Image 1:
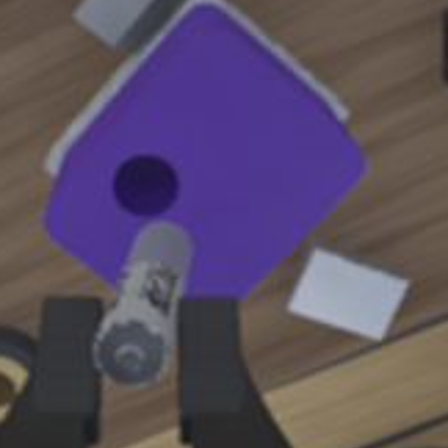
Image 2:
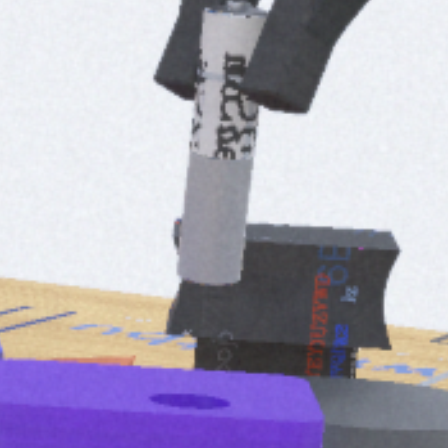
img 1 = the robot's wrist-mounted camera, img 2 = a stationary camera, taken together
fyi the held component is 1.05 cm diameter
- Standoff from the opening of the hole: 20 mm
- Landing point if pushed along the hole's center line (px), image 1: (163, 211)
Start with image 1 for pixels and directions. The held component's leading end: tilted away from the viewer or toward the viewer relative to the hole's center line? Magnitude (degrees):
Away, 3°
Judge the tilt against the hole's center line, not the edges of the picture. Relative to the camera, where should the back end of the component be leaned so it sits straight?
Away from the camera
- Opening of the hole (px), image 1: (145, 186)
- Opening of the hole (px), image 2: (189, 401)
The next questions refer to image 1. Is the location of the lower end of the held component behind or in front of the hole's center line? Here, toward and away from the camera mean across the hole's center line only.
Behind
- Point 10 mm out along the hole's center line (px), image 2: (194, 340)
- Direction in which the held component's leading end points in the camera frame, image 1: [0.11, -0.41, 0.91]
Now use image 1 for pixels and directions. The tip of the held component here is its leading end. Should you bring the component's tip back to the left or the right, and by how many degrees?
The left, 6°
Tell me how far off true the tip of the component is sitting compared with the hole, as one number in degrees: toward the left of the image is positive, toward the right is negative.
-6°
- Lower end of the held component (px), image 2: (207, 277)
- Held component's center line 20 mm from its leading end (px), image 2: (221, 157)
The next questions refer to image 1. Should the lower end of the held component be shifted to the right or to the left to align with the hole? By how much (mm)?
Left, 4 mm
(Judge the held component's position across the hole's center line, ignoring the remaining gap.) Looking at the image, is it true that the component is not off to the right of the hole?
No
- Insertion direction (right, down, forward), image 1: [0.00, -0.46, 0.89]
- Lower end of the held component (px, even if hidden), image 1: (163, 248)
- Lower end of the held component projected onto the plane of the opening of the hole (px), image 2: (199, 395)
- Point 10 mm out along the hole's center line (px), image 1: (145, 203)
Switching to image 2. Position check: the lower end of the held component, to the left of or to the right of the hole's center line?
Right
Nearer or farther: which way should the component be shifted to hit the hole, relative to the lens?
Nearer
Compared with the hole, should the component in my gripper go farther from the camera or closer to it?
It should go closer to the camera.
